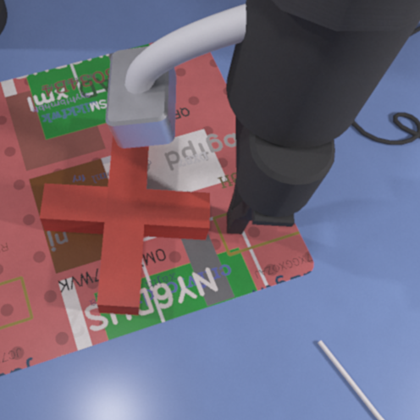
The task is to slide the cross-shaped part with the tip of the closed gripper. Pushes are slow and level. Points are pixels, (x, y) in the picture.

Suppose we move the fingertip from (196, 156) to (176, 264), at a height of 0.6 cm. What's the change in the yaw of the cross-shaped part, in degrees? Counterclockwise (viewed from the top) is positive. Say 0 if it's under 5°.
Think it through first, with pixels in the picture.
In the picture, it goes mostly down.
The center of mass is at (125, 212).
The push's line passes right of the center of mass.
Pushing down, right of the center of mass, turns it clockwise.
Answer: -42
